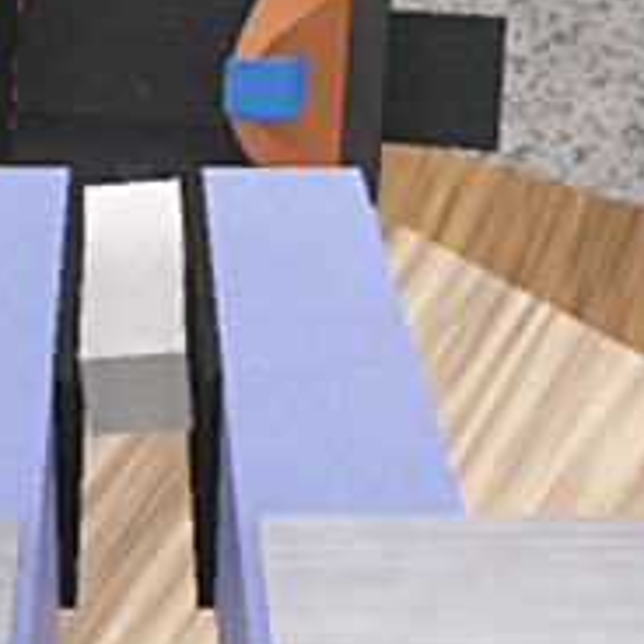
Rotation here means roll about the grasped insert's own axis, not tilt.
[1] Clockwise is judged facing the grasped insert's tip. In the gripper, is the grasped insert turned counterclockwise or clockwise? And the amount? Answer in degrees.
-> Clockwise, 5 degrees
